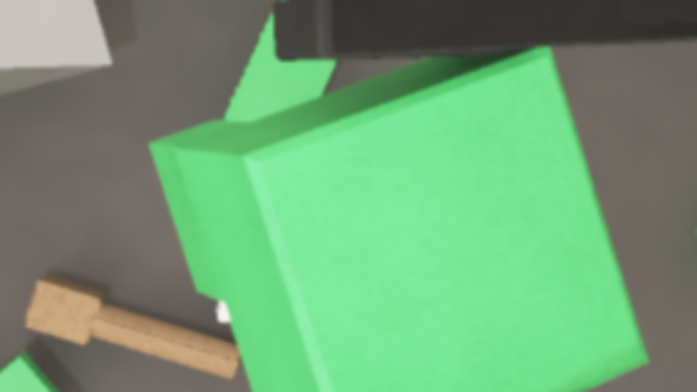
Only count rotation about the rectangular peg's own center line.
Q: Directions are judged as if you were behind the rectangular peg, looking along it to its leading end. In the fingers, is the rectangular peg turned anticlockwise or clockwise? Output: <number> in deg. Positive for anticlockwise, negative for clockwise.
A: +17
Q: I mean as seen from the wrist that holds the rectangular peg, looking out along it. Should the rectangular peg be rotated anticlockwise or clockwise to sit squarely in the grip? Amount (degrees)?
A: 17 degrees clockwise
